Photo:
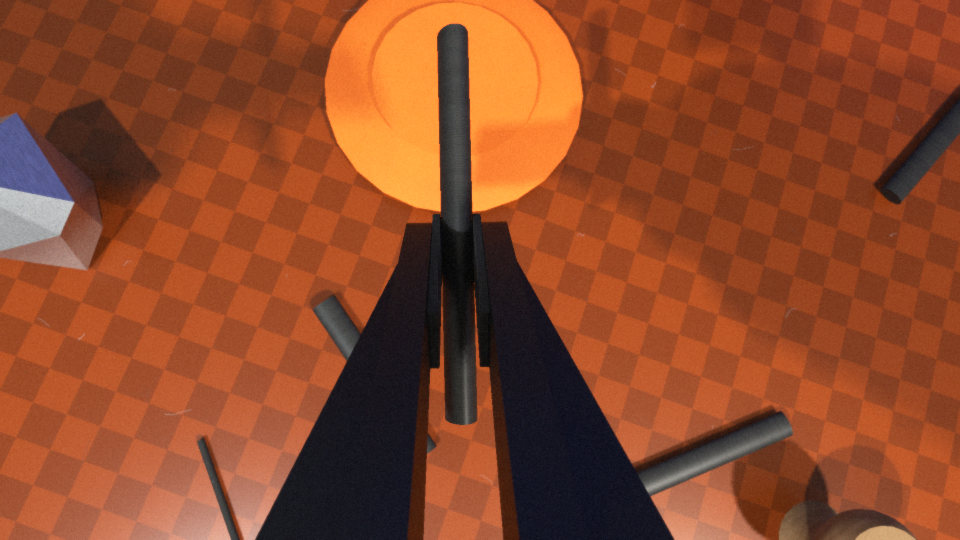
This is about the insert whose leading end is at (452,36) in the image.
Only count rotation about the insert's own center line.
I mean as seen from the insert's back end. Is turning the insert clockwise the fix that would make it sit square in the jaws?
no
